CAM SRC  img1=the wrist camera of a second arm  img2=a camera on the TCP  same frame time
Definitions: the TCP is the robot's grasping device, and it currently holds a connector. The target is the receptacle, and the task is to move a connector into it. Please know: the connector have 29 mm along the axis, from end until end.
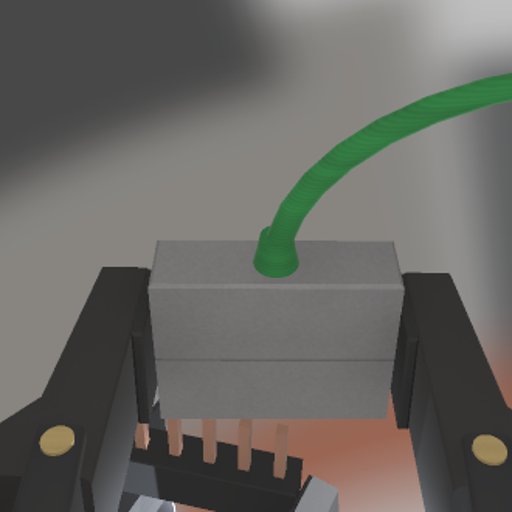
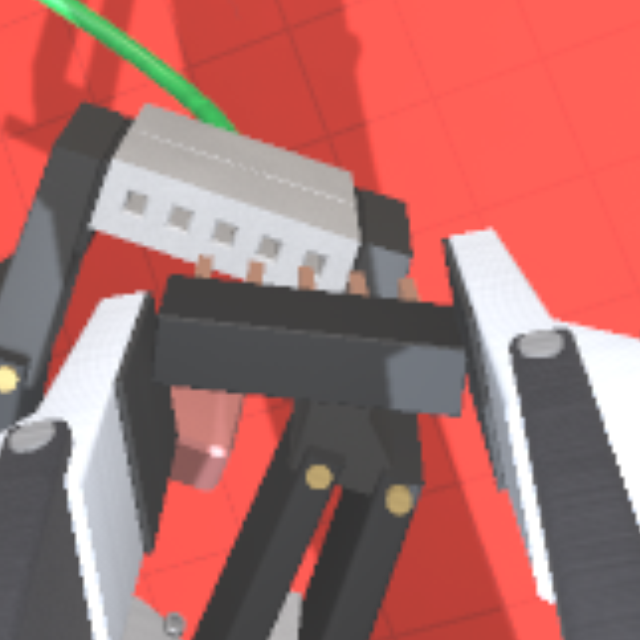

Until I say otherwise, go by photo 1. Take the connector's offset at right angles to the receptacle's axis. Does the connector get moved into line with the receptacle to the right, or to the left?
right

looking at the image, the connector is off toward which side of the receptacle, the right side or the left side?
the left side

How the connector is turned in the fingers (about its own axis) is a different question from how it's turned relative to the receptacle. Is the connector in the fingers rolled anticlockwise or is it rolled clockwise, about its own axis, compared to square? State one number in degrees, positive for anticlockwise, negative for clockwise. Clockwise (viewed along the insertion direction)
-17.1

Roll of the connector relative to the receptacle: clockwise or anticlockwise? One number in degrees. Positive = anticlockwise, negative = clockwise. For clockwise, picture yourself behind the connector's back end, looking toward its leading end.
+12.0

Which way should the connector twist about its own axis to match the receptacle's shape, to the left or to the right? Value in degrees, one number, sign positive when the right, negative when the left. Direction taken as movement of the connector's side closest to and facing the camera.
+12.0

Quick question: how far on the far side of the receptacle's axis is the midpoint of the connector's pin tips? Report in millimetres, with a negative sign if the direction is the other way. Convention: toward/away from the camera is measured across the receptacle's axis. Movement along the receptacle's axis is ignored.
+3.1
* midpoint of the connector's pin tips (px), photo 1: (208, 414)
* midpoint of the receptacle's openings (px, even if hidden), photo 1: (273, 391)
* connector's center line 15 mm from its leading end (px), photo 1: (210, 456)
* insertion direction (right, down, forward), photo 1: [0.01, -0.86, -0.51]
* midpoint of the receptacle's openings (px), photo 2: (224, 234)
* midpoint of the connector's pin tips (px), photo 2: (305, 274)
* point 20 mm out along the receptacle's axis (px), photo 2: (213, 288)
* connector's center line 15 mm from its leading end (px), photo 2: (307, 318)
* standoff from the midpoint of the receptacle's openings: 10.7 mm
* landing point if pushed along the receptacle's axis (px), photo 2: (305, 246)
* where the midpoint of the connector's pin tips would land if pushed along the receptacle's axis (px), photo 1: (207, 381)

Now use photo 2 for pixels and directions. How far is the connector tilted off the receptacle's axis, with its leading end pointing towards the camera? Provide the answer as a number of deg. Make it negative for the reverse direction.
-1.3
